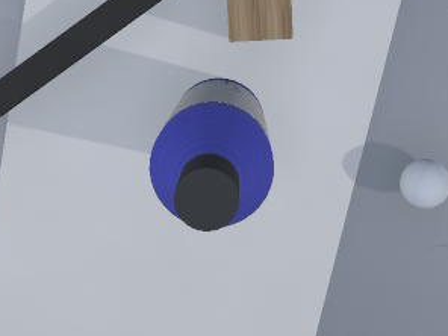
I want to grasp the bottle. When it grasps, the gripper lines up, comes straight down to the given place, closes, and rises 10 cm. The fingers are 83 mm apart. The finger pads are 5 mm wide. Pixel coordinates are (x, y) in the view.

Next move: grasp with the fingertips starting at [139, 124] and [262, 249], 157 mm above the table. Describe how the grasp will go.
It's held firmly, and lifts cleanly.
